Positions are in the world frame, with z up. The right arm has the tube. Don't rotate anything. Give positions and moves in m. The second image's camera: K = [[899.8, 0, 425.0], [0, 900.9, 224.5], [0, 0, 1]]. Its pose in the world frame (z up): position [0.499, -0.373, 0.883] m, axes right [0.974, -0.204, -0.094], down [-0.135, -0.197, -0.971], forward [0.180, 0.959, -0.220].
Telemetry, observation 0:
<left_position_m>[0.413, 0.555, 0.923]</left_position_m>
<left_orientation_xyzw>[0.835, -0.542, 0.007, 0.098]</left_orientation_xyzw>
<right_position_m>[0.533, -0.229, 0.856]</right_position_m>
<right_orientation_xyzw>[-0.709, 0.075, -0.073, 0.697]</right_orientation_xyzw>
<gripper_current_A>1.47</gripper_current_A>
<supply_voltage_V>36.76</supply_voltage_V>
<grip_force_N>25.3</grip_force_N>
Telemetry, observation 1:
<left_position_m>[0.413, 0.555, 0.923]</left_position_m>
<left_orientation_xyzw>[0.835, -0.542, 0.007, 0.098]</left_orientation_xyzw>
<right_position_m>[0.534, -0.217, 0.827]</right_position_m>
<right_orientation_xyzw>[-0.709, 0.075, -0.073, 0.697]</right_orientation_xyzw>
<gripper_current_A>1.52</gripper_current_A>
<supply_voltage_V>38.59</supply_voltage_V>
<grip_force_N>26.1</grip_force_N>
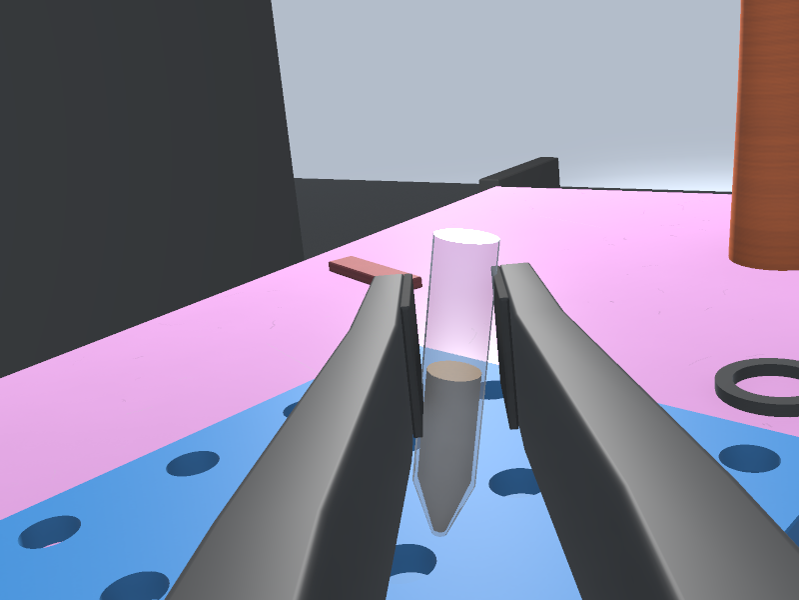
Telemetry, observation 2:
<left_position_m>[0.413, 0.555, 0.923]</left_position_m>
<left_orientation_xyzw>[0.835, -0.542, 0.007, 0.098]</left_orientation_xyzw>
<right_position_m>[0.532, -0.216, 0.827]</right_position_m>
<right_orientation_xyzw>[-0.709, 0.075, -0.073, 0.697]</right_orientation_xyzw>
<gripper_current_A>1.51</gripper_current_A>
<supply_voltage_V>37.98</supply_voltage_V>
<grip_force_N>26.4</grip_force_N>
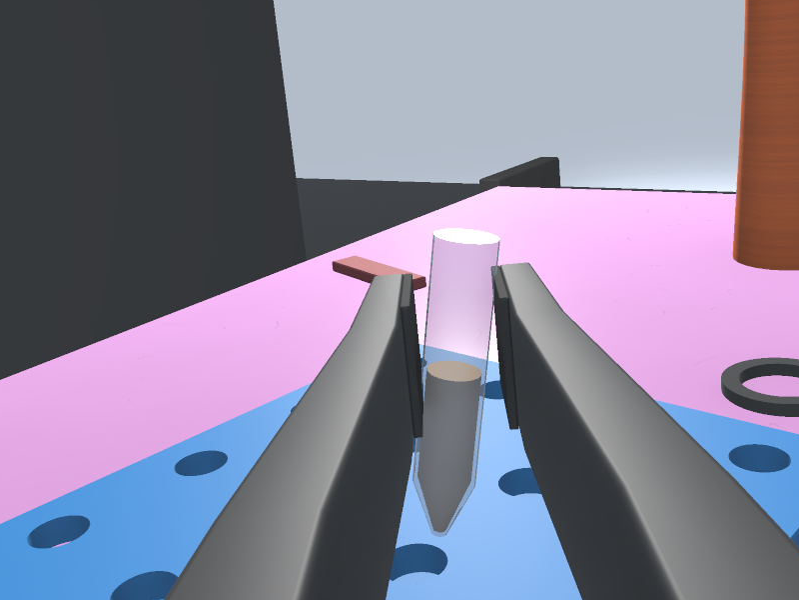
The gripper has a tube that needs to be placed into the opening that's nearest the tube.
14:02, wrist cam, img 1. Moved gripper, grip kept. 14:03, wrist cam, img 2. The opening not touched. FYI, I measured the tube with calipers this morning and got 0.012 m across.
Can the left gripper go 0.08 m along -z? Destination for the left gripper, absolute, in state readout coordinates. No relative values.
[0.413, 0.555, 0.843]
